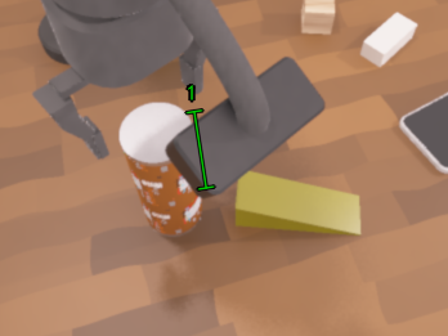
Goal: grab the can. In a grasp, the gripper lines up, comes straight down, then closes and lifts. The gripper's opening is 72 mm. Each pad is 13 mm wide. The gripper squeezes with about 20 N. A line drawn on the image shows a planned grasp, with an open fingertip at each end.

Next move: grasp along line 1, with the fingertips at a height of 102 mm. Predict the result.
It slips out as the fingers close.
